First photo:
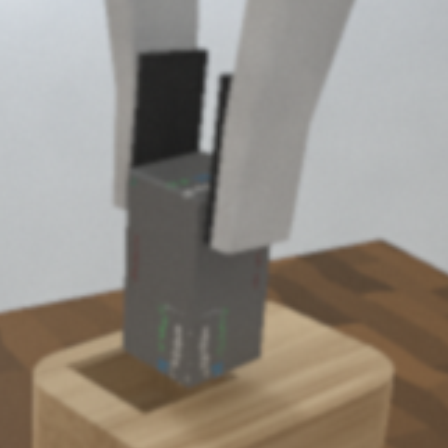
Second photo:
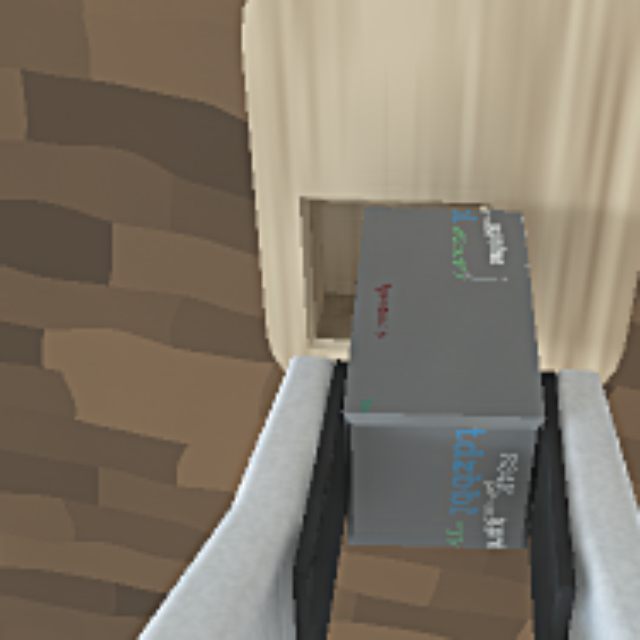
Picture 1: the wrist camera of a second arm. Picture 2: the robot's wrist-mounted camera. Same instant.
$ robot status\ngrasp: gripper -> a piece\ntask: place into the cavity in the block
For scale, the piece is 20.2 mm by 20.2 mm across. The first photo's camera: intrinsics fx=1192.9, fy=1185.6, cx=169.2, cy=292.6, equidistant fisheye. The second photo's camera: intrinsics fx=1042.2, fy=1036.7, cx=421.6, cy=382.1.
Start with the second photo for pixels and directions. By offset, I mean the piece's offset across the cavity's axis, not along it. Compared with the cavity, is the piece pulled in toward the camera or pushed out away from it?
Pulled in
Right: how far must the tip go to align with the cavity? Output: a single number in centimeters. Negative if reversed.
-0.6
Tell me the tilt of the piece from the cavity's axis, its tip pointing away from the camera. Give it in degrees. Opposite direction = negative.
-1.2
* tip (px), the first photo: [191, 356]
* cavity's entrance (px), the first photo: [151, 371]
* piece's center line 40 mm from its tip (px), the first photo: [201, 174]
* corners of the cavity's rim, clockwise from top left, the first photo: [72, 365], [157, 336], [232, 376], [145, 410]
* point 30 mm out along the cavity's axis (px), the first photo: [157, 237]
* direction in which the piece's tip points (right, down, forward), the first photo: [-0.04, 0.90, 0.43]
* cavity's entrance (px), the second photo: [395, 280]
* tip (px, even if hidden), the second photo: [440, 270]
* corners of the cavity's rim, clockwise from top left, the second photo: [308, 203], [484, 211], [474, 350], [314, 343]
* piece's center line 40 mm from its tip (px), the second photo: [440, 486]
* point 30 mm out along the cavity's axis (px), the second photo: [381, 422]
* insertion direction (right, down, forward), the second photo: [0.04, -0.64, 0.77]
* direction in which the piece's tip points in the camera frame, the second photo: [0.01, -0.66, 0.75]
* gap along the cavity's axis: 0.4 cm
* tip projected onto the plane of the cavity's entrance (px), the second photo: [441, 252]
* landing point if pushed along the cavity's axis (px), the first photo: [190, 375]
